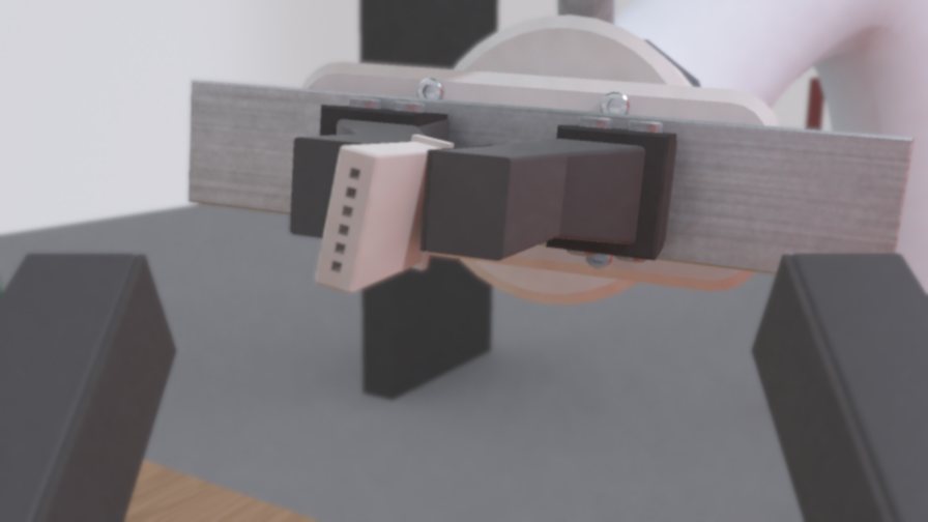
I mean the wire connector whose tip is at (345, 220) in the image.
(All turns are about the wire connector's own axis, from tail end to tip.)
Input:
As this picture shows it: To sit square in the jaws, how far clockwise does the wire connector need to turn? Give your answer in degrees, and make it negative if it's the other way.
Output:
-8

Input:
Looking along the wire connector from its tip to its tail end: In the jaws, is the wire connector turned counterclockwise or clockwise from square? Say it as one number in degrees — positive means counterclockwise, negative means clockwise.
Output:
-8

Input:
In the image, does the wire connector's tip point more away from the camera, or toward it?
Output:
toward
